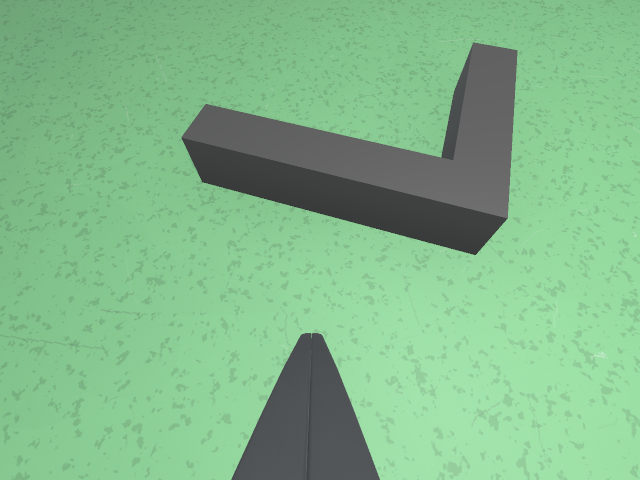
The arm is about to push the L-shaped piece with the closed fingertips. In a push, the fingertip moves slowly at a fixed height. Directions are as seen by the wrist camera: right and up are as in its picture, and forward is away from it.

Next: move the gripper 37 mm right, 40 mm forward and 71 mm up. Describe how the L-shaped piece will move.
It slides along with almost no turn.

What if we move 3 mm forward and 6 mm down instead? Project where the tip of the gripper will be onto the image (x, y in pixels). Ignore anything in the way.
(311, 354)
